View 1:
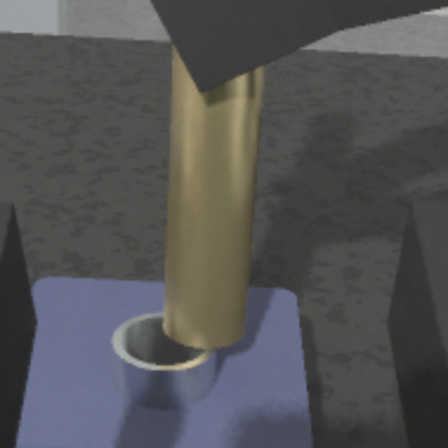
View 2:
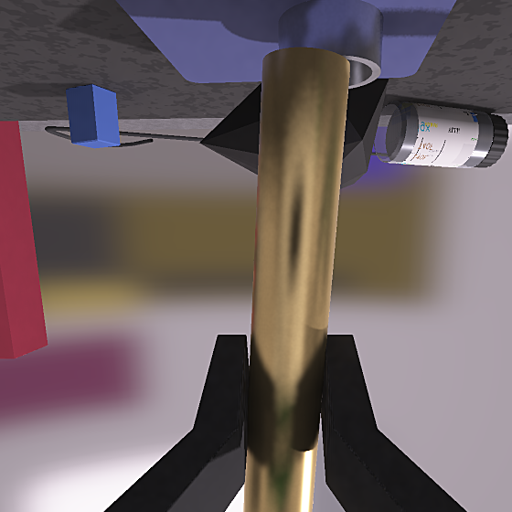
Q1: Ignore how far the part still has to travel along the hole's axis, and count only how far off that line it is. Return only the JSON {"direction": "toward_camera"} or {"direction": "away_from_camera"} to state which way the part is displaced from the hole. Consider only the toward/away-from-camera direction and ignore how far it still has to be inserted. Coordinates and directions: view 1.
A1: {"direction": "away_from_camera"}

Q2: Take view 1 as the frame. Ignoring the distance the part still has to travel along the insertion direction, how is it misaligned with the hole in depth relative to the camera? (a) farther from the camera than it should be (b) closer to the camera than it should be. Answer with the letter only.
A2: a

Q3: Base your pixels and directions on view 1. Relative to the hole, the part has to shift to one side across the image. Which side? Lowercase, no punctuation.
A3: left

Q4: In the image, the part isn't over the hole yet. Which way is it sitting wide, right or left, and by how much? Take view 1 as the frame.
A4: Right, 8.8 mm

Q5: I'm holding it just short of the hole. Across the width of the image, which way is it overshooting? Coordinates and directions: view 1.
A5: To the right.

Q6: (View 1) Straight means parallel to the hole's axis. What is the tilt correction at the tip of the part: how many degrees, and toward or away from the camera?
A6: 3° away from the camera

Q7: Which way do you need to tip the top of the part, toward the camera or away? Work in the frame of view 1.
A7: toward

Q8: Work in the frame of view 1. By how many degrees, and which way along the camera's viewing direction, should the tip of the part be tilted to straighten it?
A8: 3° away from the camera
